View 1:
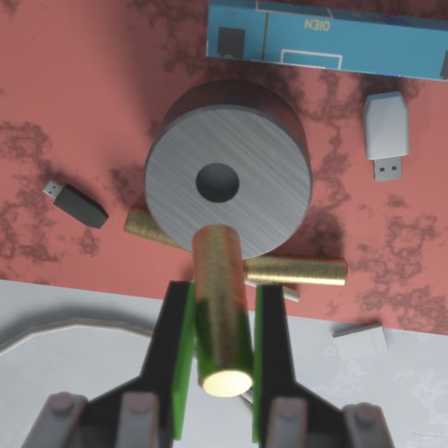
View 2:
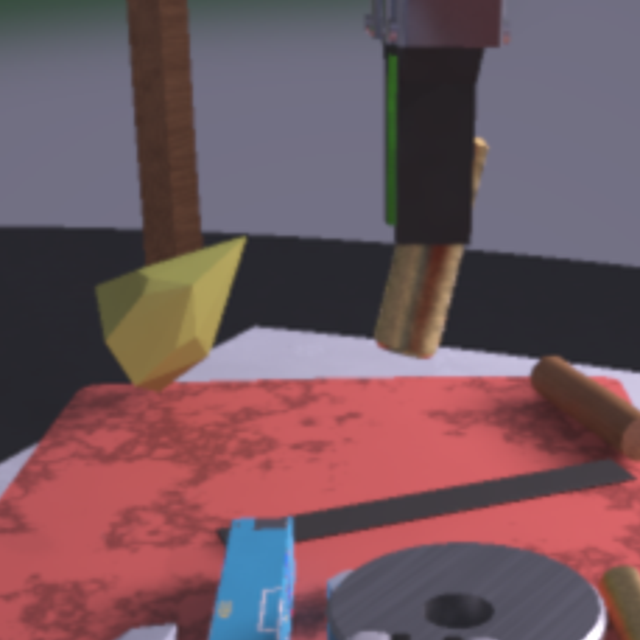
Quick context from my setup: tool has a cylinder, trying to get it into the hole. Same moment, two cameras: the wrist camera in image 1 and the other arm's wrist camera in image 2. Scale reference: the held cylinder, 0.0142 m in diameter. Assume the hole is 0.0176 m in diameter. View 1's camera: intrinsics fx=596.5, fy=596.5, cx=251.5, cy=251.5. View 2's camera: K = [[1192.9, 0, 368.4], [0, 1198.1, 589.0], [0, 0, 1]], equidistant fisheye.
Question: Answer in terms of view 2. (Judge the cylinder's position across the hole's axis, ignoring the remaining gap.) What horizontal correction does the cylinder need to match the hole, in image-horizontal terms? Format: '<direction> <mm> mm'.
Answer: right 12 mm

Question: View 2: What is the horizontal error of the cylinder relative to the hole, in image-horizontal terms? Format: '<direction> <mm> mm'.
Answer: left 12 mm

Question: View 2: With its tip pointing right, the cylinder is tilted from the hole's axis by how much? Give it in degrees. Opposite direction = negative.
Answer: -15

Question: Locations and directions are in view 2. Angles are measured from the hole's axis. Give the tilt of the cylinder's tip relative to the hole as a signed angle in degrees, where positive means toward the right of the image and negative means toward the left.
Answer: -15°

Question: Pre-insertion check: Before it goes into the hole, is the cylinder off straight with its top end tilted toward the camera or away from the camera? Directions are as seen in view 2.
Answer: Its top end is tilted 9° away from the camera.

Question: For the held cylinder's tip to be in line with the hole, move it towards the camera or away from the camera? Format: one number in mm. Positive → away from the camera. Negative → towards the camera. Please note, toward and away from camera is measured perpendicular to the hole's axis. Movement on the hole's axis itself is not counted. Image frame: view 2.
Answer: -2
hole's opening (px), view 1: (217,183)
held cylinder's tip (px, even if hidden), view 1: (215,237)
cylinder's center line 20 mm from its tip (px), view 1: (219,289)
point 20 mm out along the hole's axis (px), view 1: (213,206)
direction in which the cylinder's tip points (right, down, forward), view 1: [-0.10, -0.73, 0.68]
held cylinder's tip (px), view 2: (403,352)
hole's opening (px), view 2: (457,610)
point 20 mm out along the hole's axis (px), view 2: (458,535)
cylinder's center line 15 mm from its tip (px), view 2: (419,286)
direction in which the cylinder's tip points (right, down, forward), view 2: [-0.23, 0.92, 0.33]
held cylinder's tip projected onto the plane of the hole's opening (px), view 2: (407,605)
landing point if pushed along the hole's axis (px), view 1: (227,155)

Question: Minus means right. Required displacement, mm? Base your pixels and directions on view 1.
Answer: 2 mm

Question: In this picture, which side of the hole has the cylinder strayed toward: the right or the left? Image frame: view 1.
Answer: It has strayed toward the right.
